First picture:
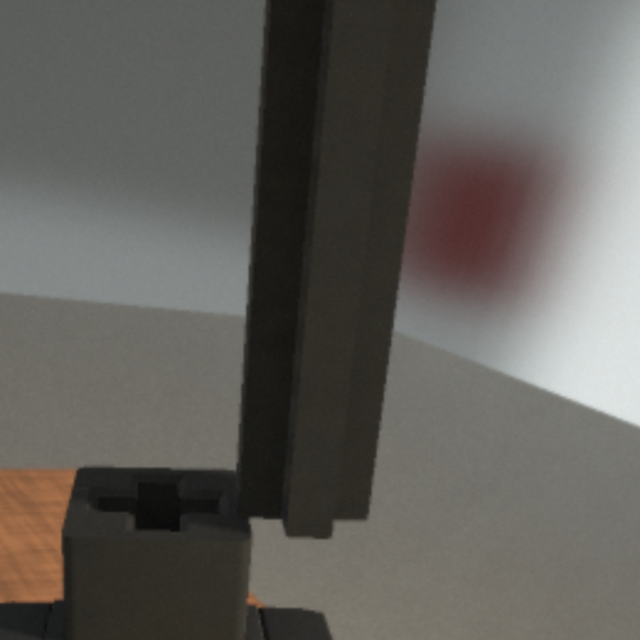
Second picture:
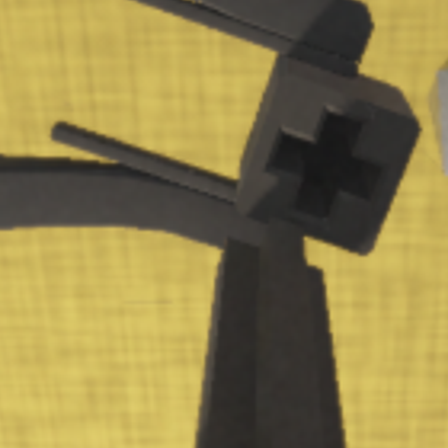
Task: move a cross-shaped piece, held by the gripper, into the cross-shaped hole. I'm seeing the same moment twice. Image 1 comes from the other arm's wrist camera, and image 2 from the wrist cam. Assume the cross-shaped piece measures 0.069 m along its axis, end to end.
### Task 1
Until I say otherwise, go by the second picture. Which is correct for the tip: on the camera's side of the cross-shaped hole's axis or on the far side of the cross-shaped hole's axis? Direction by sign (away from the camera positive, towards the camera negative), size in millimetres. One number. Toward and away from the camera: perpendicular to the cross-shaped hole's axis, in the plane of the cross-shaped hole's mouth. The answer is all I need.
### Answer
13.3

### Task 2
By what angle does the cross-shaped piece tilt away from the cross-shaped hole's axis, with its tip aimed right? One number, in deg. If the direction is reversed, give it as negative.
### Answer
0

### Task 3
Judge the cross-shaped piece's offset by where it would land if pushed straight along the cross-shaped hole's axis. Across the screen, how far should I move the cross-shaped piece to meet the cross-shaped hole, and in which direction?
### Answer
8.9 mm to the right
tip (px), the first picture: x=299, y=511
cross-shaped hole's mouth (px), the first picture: x=157, y=500
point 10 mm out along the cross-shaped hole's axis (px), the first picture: x=159, y=416
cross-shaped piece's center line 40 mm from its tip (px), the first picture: x=337, y=115
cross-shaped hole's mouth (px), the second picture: x=327, y=168
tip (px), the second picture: x=270, y=267
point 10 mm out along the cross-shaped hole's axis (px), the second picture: x=331, y=188
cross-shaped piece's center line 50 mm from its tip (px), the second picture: x=270, y=435
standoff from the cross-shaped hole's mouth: 0.2 mm
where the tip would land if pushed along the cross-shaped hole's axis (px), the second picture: x=270, y=266
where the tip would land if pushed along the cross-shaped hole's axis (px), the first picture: x=299, y=513

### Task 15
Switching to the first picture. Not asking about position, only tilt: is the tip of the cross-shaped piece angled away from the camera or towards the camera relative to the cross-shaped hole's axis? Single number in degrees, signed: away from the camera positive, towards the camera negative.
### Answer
0

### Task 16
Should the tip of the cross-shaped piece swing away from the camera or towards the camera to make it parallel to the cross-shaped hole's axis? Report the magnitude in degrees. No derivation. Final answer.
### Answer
0 degrees
